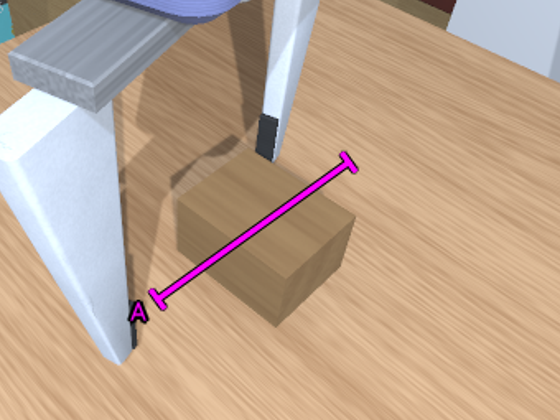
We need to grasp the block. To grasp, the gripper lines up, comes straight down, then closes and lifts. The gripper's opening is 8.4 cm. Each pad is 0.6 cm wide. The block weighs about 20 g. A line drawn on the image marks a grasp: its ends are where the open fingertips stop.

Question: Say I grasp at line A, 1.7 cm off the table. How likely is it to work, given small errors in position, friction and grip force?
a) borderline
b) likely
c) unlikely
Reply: b
